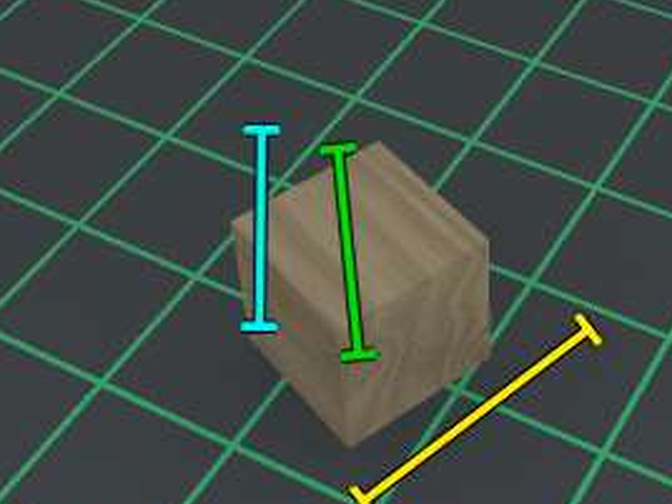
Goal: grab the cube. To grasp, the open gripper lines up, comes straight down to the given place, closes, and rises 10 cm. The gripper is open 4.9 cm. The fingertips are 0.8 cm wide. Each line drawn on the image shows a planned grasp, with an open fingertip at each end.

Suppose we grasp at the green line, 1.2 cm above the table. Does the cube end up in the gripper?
No
